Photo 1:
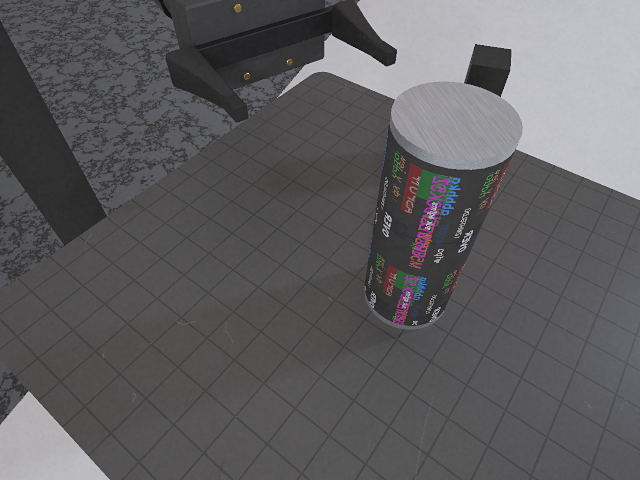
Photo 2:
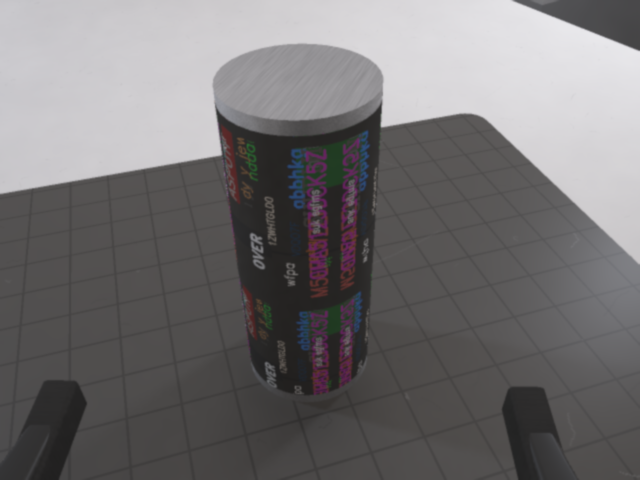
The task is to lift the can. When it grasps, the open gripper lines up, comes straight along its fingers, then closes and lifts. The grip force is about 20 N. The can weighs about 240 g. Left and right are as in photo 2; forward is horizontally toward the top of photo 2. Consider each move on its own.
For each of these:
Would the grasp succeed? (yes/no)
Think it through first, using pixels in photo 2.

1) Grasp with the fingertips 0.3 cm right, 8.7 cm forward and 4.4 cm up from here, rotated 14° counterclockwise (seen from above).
Open fingertips: (135, 66) and (460, 32)
Their height above the table: 14.6 cm
Way in: clear.
Between the pads: nothing. They close 0.9 cm to the side of it.
Answer: no

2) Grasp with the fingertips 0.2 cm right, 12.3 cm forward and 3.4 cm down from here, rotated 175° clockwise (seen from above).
Open fingertips: (194, 199) and (423, 189)
Their height above the table: 6.8 cm
Way in: clear.
Between the pads: nothing. They close 0.2 cm short of it.
Answer: no
